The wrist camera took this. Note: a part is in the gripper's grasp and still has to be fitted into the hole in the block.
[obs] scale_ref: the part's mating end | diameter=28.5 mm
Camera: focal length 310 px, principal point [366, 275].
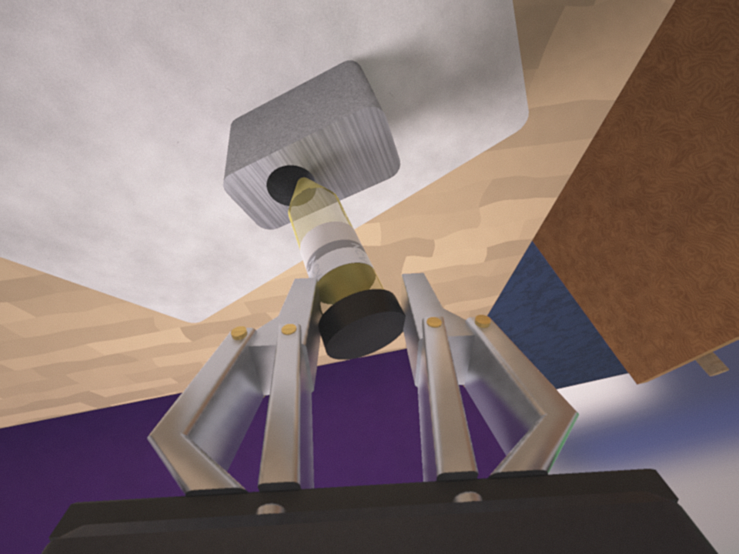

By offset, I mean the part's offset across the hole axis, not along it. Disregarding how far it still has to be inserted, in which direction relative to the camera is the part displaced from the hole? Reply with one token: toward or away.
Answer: toward
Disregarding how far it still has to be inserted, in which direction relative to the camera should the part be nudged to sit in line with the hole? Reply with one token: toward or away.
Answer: away
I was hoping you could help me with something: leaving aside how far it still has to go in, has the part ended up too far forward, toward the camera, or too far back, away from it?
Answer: forward
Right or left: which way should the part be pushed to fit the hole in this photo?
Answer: It should be pushed to the left.
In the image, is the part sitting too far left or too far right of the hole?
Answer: Right
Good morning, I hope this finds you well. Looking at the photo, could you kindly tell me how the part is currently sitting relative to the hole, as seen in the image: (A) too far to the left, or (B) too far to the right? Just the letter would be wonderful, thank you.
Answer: B
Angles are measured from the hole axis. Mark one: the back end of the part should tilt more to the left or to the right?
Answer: left
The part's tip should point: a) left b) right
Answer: b
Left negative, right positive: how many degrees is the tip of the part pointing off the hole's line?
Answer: -9°
